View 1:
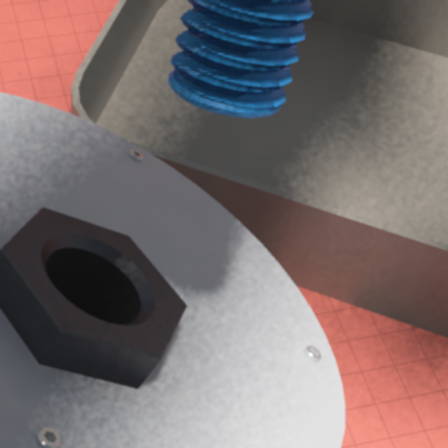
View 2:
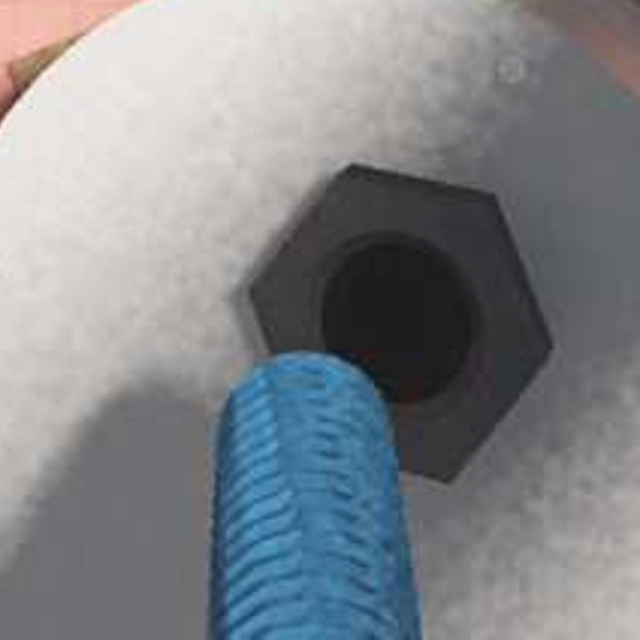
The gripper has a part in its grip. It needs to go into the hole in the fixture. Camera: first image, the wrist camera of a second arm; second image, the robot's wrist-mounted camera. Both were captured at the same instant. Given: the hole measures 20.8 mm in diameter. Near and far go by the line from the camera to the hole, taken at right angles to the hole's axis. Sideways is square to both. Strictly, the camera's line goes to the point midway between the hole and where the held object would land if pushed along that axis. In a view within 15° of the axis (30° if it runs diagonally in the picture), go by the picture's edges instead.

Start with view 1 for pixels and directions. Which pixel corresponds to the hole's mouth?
(99, 277)
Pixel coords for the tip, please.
(223, 94)
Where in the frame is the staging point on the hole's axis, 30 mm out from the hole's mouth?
(180, 156)
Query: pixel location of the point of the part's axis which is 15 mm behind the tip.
(248, 4)
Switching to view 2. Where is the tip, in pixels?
(304, 435)
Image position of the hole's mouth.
(391, 327)
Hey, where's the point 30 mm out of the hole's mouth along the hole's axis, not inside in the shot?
(338, 394)
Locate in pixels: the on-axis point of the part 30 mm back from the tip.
(311, 594)
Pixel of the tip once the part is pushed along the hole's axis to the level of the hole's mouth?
(386, 331)
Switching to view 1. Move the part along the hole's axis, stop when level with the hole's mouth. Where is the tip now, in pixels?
(101, 275)
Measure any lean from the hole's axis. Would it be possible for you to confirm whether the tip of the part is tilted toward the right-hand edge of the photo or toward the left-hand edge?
It is tilted toward the right-hand edge.
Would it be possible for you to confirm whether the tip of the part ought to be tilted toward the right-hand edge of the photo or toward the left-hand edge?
It ought to be tilted toward the left-hand edge.
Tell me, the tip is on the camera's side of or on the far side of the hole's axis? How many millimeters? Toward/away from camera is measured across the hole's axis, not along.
far side, 1.0 mm
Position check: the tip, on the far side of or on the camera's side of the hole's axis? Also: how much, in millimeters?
far side, 1.0 mm
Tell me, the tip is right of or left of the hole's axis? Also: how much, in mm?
right, 0.2 mm
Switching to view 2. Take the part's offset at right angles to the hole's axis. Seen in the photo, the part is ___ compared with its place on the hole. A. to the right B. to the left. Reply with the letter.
B
